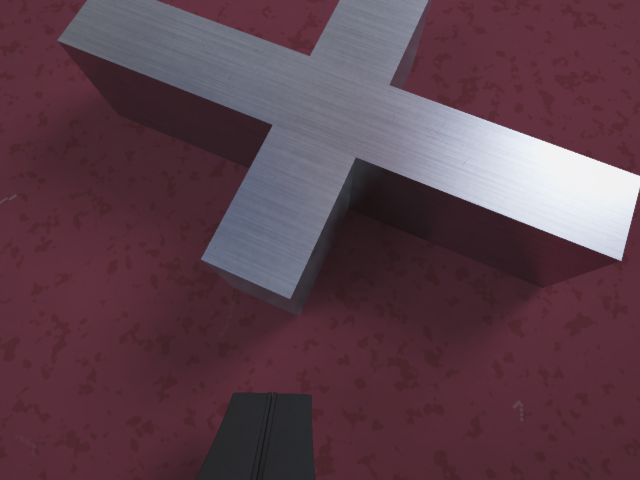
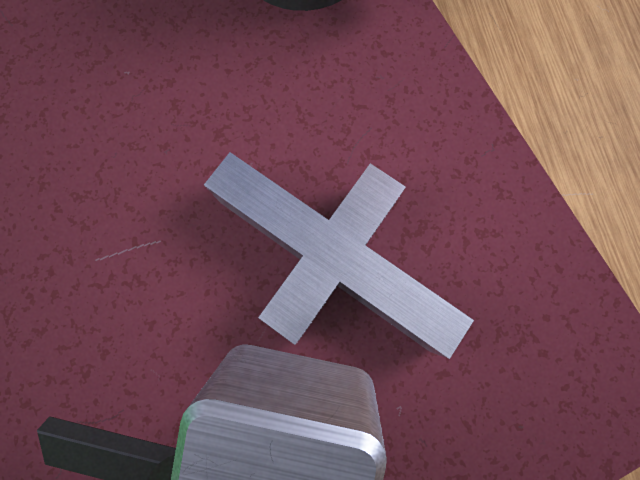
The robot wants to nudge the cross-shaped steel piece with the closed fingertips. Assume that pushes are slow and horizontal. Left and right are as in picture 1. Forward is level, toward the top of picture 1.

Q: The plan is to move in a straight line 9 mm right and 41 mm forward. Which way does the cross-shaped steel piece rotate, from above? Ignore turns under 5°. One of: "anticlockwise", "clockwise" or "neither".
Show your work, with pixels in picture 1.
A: The push goes from (272, 400) to (316, 207).
In picture 1, it goes mostly up.
The center of mass is at (330, 140).
The push's line passes through the center of mass.
Pushing up, through the center of mass, slides it with almost no turn.
Answer: neither

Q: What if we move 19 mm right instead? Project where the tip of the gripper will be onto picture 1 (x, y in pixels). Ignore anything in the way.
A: (369, 402)
